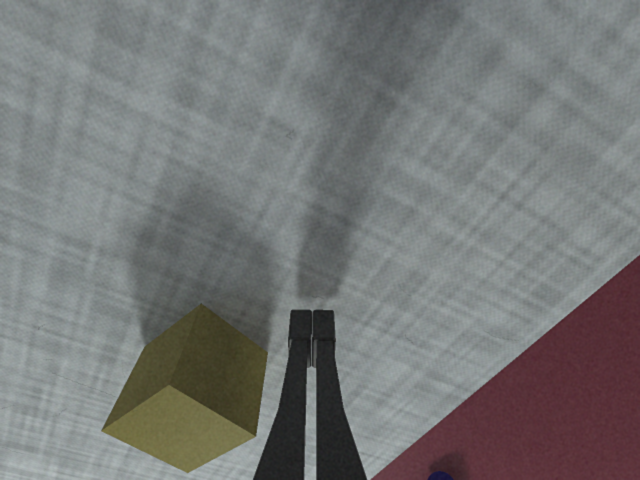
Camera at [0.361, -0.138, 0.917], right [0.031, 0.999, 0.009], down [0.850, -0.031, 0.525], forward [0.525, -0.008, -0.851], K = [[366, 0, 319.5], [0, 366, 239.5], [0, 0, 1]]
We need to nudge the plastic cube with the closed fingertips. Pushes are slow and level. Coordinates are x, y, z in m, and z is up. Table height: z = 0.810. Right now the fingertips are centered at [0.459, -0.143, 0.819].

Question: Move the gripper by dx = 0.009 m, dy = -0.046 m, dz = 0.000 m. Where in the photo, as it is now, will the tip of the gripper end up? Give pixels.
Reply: [194, 343]

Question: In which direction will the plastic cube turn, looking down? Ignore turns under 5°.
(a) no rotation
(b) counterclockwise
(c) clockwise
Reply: b

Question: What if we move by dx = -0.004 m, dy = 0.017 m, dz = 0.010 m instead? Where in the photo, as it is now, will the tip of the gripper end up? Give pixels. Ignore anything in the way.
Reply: [362, 334]
